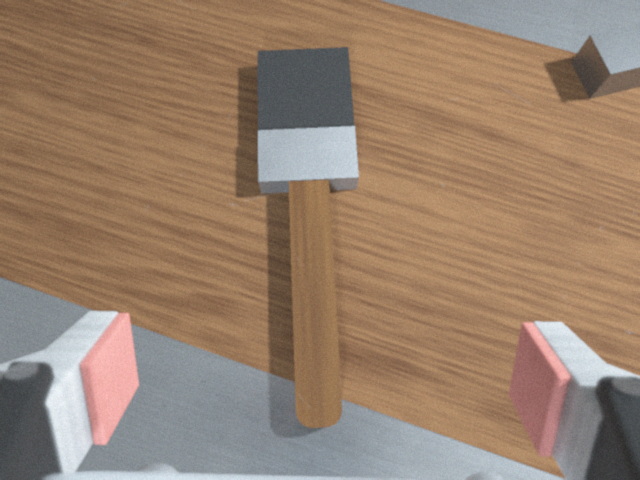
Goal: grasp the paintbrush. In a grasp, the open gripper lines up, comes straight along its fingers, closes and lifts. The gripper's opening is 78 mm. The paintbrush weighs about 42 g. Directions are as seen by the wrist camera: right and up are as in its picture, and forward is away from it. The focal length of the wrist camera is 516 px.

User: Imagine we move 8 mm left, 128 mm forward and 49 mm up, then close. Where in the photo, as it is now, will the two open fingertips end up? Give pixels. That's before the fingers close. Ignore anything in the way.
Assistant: (217, 182) and (389, 185)

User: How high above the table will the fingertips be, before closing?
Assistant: 9 mm

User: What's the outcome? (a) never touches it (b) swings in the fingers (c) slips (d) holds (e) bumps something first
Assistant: d

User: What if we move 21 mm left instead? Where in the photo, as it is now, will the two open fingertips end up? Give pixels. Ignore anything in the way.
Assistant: (31, 349) and (410, 358)
